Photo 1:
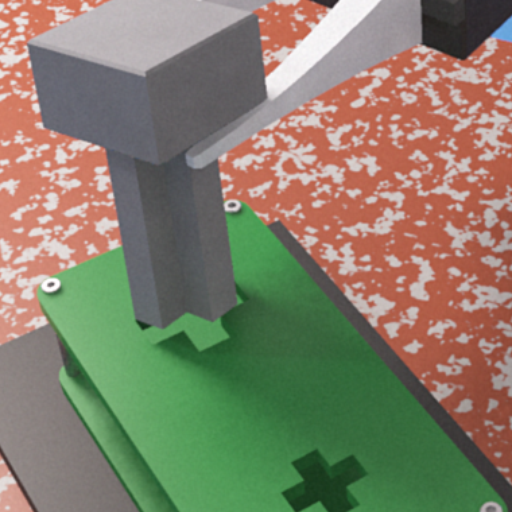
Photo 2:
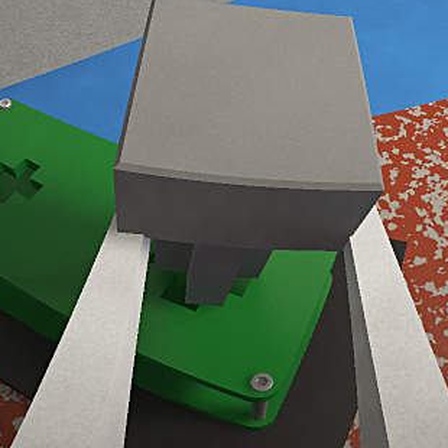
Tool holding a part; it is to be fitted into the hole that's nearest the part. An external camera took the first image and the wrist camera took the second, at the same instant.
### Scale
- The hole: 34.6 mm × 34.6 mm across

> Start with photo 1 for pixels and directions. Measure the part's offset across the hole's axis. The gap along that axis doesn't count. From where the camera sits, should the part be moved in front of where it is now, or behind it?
in front
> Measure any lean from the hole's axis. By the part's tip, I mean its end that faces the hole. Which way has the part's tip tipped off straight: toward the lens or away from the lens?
Toward the lens, by 13°.
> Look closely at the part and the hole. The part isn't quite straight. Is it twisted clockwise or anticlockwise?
anticlockwise
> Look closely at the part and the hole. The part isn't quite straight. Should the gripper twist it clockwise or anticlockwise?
clockwise
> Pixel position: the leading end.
[186, 300]
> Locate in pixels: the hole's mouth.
[192, 309]
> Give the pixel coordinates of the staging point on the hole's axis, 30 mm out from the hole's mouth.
[180, 242]
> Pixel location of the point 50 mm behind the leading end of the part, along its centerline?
[164, 163]
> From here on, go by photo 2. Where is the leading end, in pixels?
[206, 260]
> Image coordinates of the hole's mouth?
[201, 265]
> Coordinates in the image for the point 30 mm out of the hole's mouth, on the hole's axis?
[196, 216]
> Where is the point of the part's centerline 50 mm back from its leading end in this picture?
[225, 192]
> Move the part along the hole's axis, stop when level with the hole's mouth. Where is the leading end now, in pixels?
[207, 265]
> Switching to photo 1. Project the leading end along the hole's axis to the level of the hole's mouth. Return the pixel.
[187, 308]
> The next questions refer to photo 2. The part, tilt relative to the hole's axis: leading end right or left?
Left
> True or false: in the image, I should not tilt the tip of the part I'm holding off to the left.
True
